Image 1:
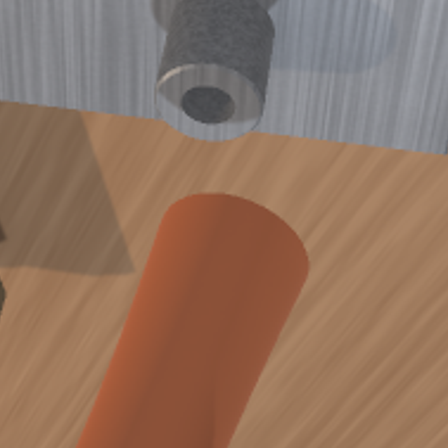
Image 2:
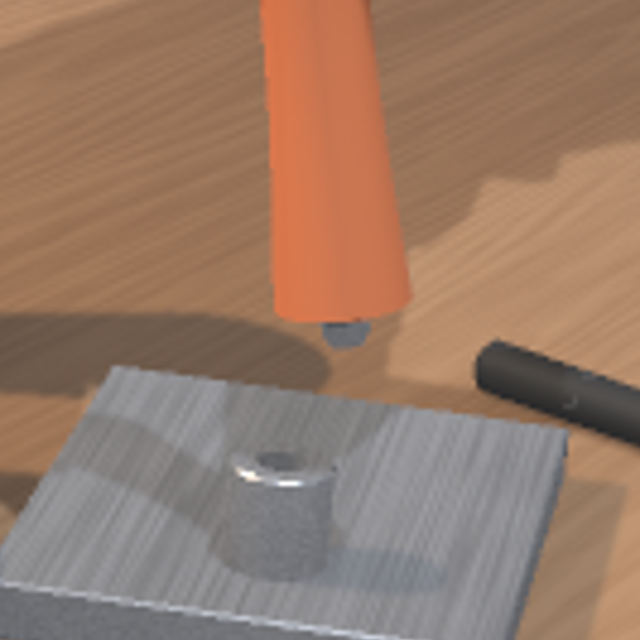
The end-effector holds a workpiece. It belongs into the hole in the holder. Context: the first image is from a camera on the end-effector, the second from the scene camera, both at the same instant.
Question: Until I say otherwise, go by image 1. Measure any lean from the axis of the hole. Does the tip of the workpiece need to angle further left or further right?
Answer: Further left
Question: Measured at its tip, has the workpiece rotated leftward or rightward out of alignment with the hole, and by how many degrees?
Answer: Rightward, 11°
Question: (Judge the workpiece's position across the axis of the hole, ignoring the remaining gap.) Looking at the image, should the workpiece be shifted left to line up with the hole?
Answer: Yes
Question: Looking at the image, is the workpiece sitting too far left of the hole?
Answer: No
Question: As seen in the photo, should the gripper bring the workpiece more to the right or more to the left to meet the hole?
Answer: It should bring it more to the left.
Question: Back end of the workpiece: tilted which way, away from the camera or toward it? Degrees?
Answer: Toward the camera, 2°
